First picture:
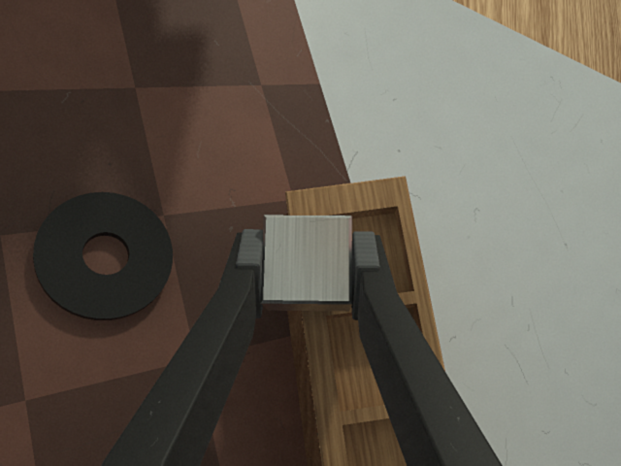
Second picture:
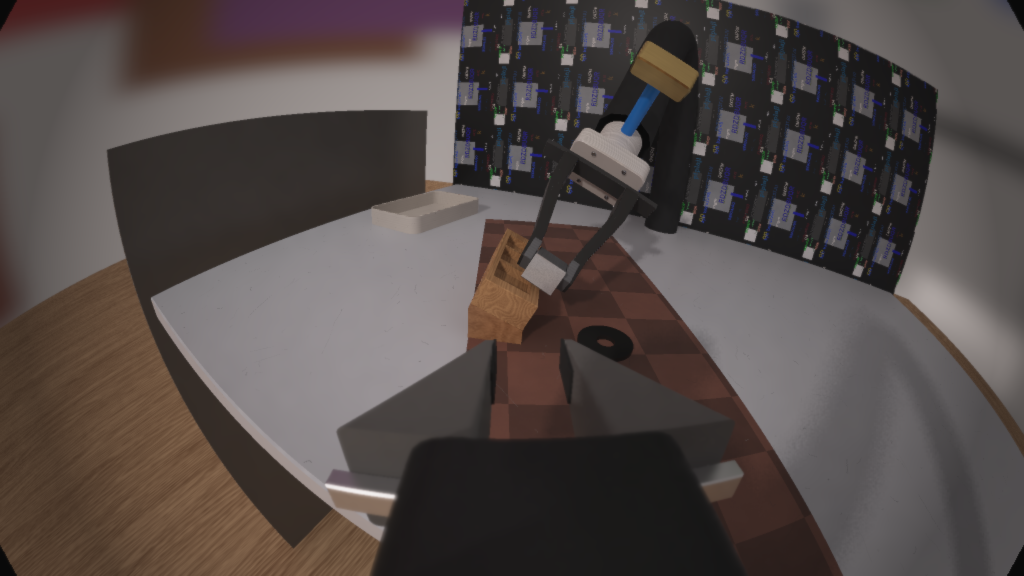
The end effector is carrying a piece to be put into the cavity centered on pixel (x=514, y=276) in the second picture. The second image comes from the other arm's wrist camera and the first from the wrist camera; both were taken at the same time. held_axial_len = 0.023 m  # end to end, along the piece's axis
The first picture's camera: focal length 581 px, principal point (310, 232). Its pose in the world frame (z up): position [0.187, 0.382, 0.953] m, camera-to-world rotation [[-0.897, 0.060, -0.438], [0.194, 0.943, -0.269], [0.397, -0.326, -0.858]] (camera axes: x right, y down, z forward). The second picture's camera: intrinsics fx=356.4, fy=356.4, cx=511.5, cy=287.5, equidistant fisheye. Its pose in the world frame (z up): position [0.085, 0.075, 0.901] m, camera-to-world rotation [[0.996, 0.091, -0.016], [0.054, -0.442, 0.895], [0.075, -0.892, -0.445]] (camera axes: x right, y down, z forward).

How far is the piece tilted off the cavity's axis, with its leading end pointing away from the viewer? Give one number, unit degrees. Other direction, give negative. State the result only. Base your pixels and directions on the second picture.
-4
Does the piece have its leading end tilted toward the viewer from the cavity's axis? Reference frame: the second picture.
Yes
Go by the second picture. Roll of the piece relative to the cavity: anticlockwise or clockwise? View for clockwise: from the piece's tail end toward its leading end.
Clockwise
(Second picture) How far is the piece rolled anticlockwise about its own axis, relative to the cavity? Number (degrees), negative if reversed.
-9
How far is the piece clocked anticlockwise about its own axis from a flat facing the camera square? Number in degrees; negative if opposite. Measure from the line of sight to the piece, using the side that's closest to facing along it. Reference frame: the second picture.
2
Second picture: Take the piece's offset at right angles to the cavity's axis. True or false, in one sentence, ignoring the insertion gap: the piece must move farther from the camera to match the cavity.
False, it must not move farther from the camera.
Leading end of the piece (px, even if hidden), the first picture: (309, 270)
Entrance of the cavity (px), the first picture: (361, 253)
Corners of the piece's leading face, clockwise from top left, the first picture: (273, 234), (347, 234), (346, 308), (271, 307)
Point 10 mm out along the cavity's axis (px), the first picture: (364, 245)
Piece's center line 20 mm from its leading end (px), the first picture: (307, 260)
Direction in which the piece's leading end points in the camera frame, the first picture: [0.04, 0.23, 0.97]
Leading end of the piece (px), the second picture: (537, 281)
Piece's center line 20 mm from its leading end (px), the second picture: (551, 262)
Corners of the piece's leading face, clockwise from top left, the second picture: (527, 268), (552, 285), (548, 295), (521, 277)
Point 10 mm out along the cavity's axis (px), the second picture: (519, 266)
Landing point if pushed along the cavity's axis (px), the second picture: (535, 285)
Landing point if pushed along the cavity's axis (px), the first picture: (309, 273)
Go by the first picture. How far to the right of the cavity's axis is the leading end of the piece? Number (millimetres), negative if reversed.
-18.6
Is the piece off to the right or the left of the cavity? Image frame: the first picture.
It's off to the left.
